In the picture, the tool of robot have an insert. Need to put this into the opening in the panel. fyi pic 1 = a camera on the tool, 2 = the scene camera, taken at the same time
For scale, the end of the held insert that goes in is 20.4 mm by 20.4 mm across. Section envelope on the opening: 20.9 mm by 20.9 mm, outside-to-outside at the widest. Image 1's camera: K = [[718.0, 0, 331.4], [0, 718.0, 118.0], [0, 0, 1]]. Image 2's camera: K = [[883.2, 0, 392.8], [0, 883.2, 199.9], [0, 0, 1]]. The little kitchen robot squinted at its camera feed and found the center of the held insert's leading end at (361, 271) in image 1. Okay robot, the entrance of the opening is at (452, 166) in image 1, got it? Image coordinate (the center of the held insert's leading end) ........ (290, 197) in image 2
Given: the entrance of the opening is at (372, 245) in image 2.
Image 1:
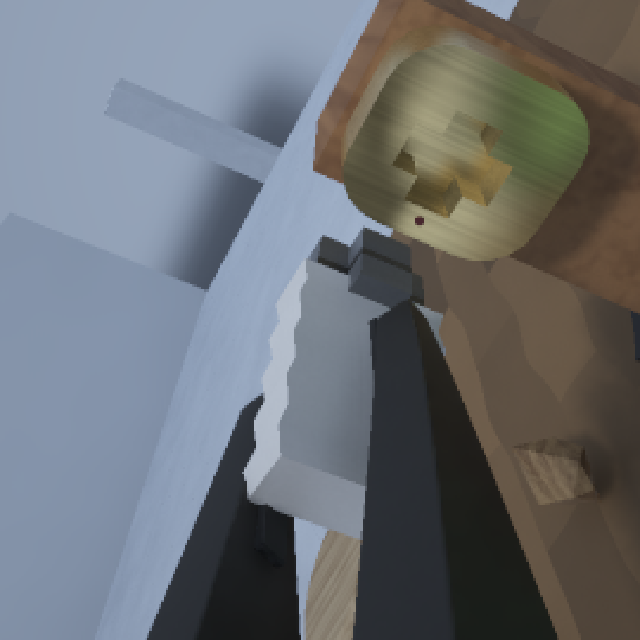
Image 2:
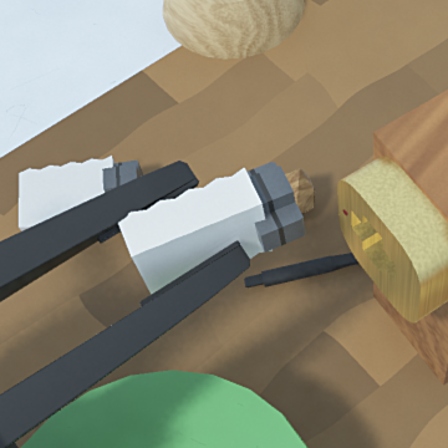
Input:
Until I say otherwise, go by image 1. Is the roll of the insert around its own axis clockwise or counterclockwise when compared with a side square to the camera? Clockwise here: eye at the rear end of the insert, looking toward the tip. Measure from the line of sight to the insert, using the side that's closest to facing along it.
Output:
clockwise

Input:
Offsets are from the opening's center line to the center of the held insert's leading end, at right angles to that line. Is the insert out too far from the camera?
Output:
Yes

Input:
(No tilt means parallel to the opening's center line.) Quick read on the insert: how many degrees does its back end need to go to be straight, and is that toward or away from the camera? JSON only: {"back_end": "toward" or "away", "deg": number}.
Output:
{"back_end": "toward", "deg": 8}

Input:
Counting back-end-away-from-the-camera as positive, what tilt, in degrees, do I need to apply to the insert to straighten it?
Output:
-8 degrees

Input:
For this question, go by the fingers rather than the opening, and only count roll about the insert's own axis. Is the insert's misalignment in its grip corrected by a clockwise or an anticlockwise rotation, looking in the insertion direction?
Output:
Clockwise

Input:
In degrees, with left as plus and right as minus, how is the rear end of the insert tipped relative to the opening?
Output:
+5°

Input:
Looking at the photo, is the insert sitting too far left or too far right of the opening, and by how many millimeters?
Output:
Too far left, 19.9 mm

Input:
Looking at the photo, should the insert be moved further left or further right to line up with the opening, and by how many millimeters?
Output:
Further right, 19.9 mm

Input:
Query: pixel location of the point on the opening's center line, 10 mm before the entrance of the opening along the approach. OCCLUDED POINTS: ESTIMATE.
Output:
(460, 191)

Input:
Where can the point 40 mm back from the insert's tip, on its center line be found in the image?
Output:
(349, 478)

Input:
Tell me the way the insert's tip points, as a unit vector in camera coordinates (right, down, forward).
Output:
[0.08, -0.52, 0.85]

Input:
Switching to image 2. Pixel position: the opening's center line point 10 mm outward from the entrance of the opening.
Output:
(343, 263)

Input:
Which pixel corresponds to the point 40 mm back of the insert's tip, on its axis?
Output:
(151, 254)

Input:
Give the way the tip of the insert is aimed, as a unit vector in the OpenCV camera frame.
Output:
[0.89, -0.38, 0.24]

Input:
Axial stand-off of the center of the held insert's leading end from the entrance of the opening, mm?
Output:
12.7 mm

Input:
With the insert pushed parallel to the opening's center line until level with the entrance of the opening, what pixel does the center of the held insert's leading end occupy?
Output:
(328, 175)

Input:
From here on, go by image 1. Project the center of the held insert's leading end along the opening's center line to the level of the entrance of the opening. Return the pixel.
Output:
(359, 234)
